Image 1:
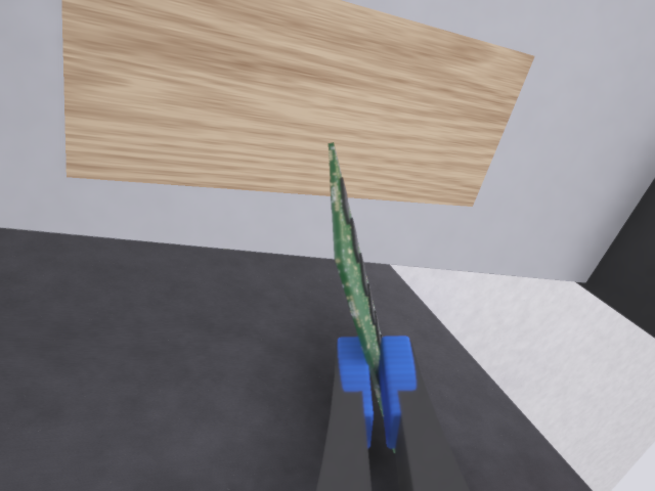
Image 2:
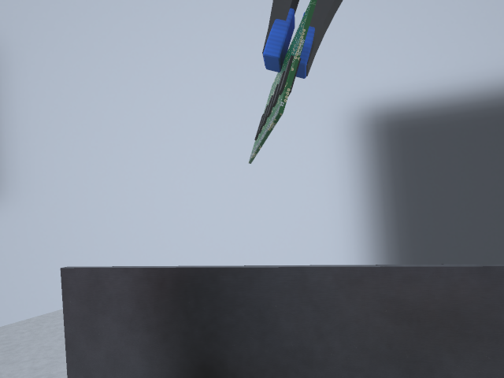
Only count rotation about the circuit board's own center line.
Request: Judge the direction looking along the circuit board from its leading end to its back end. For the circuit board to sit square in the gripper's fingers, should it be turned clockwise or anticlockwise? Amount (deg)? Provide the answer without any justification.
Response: 12° anticlockwise
